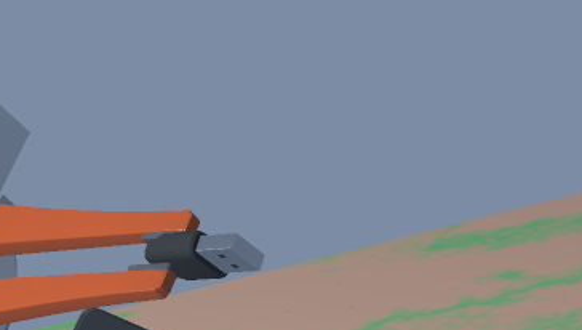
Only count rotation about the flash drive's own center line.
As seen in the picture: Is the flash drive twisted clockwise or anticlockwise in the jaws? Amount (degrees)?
anticlockwise, 6°
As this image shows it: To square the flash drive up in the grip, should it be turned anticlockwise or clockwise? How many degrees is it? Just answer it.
clockwise, 6°
